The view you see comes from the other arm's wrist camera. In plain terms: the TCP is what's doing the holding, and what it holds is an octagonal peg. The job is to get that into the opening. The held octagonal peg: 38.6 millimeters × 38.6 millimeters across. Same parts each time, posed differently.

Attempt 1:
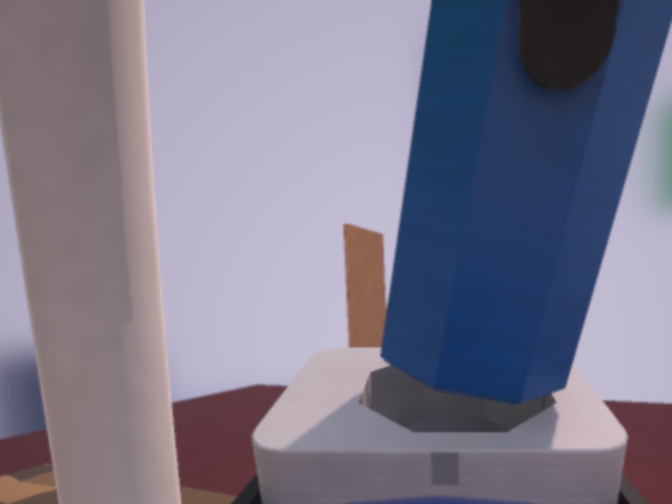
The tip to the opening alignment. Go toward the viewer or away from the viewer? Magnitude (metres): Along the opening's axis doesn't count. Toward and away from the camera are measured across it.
away, 0.0012 m

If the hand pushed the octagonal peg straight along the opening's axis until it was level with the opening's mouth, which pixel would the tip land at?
x=469, y=388

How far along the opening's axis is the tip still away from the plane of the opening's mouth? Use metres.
0.0059 m

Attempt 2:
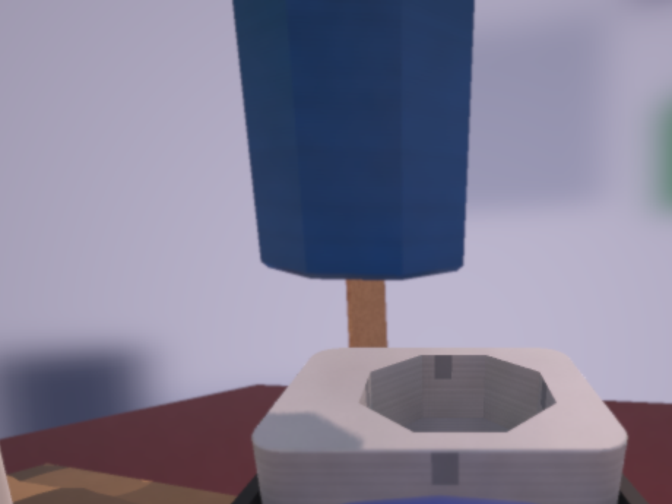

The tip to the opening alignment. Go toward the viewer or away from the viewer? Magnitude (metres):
toward, 0.0015 m

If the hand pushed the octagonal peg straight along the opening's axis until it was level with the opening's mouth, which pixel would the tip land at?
x=374, y=385

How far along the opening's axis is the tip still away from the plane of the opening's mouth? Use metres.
0.0278 m

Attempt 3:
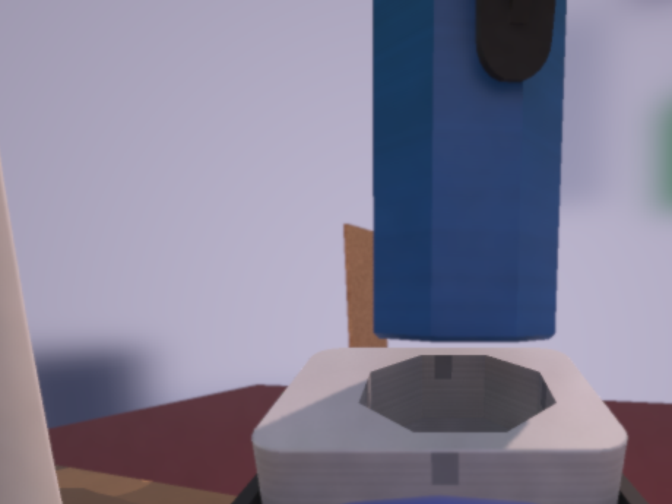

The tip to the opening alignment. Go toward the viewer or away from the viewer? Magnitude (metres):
toward, 0.0036 m

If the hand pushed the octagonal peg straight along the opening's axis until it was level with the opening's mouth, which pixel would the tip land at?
x=460, y=380

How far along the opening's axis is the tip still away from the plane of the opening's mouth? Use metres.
0.0107 m

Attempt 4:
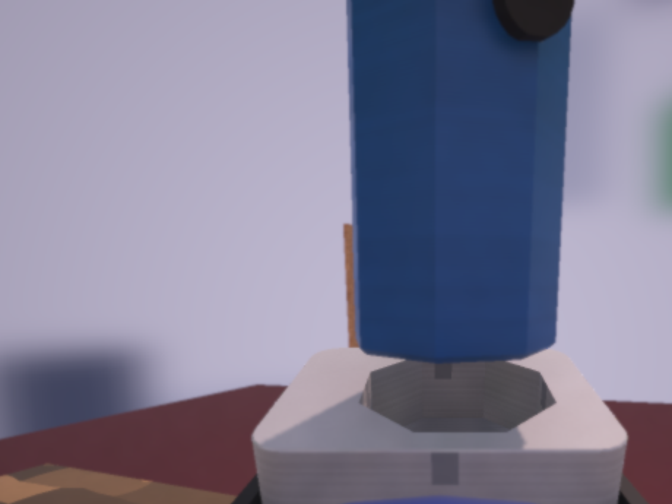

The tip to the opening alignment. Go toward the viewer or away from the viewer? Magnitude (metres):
away, 0.0060 m

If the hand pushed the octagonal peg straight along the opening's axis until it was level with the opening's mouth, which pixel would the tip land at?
x=451, y=397

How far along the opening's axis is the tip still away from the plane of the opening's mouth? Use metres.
0.0119 m
